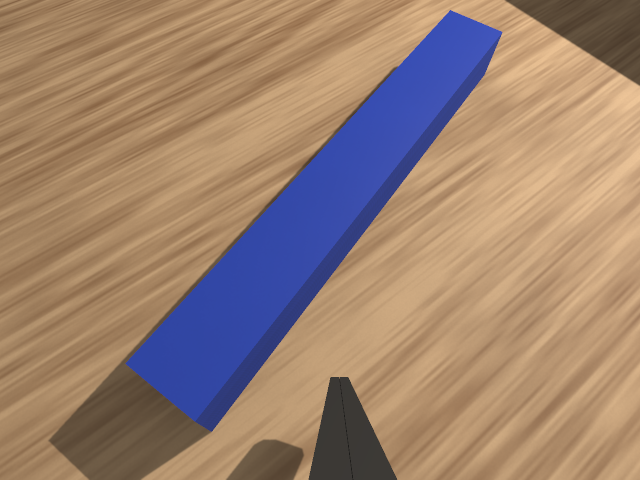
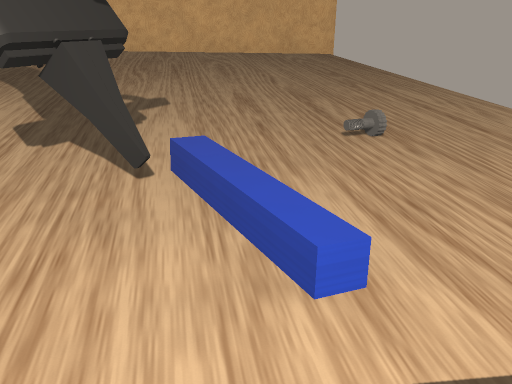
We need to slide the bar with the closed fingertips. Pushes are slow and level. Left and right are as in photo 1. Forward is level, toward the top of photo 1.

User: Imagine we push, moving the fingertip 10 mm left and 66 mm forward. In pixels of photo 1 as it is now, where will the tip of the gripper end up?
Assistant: (309, 225)

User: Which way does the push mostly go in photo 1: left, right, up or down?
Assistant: up

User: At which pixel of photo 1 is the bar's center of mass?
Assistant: (354, 179)

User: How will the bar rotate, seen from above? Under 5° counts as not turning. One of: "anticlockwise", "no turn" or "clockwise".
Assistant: clockwise
